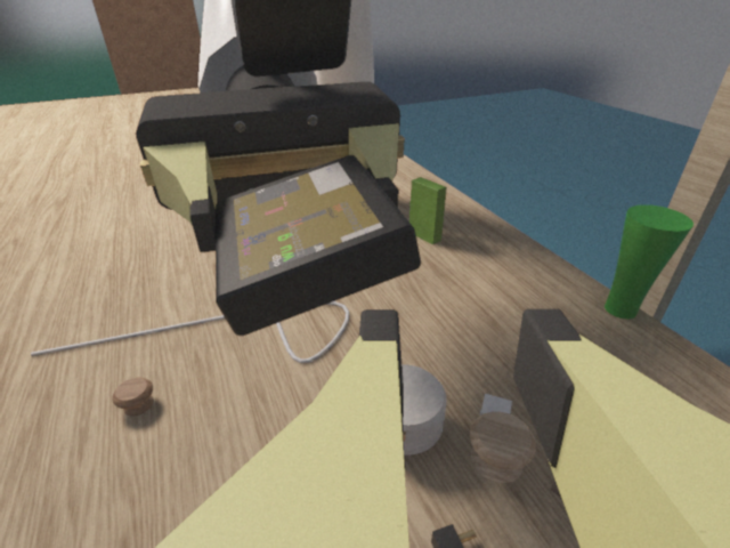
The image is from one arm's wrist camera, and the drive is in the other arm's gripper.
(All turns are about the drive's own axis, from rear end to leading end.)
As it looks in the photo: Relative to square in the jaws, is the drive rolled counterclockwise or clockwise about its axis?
Counterclockwise
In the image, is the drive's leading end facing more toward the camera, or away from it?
Toward
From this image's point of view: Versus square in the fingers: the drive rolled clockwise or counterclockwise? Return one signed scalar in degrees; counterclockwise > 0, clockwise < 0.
+14
